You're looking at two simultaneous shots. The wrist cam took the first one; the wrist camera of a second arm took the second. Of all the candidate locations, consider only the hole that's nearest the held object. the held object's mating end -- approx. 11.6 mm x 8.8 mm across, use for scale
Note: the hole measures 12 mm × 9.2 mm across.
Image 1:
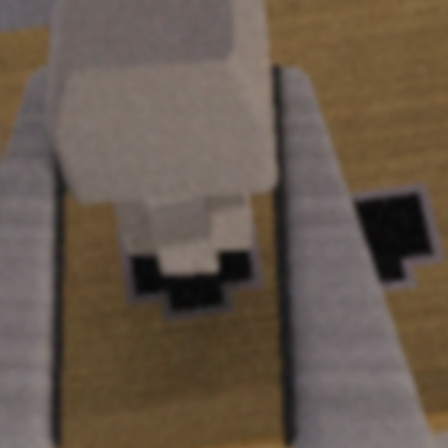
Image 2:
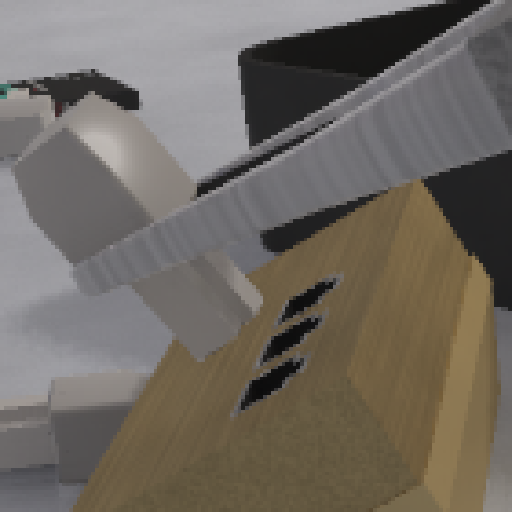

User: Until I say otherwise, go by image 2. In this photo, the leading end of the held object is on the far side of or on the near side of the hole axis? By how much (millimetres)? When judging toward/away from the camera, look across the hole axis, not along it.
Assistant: 0 mm
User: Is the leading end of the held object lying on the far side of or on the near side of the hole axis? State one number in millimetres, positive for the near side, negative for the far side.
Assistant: 0
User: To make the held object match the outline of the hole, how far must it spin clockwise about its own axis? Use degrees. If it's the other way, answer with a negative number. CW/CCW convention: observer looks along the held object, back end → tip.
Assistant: -7
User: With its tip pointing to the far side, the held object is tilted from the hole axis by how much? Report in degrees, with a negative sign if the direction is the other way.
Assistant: 2
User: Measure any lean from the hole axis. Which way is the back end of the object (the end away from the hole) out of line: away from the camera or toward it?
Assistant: Toward it
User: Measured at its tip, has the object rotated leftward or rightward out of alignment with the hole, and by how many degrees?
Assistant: Rightward, 7°
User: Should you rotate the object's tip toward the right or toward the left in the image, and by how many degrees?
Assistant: Toward the left, 7°
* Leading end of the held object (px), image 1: x=189, y=222
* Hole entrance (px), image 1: x=189, y=255
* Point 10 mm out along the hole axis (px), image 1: x=188, y=215
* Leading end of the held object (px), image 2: x=229, y=330
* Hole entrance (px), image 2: x=266, y=384
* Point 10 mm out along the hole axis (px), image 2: x=222, y=320
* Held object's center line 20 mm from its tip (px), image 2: x=122, y=209
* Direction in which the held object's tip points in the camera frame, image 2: [0.59, 0.71, 0.38]
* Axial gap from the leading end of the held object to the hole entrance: 8 mm
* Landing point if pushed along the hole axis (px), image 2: x=266, y=384
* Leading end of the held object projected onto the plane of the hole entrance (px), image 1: x=190, y=256
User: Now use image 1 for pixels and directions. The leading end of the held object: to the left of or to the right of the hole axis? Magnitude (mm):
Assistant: 0 mm
